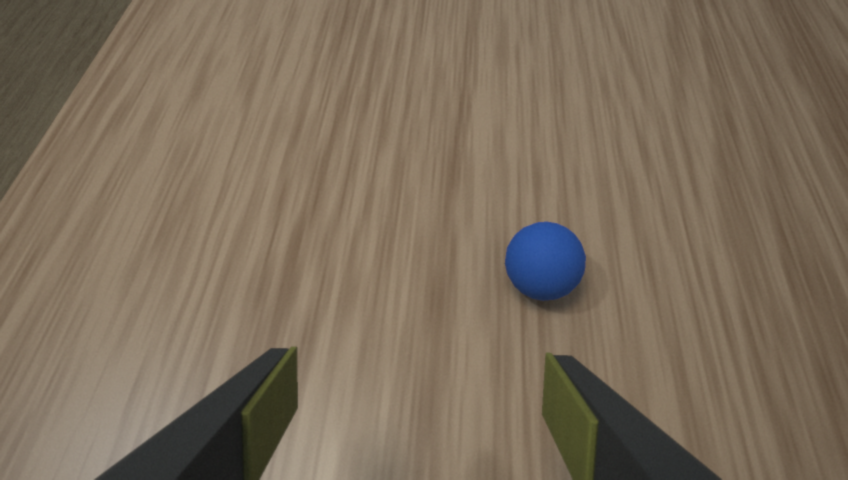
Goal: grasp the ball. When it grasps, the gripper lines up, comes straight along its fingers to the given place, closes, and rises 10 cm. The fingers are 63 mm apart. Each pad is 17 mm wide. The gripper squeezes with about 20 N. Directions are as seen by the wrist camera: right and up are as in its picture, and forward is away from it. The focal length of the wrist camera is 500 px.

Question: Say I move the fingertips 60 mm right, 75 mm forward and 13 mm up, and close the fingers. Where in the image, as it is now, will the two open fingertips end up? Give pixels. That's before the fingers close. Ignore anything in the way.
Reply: (492, 295) and (646, 299)

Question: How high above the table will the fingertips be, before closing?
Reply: 32 mm

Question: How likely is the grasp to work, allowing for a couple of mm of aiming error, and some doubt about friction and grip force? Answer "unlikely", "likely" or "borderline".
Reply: unlikely

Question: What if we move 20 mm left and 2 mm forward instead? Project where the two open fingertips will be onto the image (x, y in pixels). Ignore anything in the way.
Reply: (224, 374) and (465, 380)
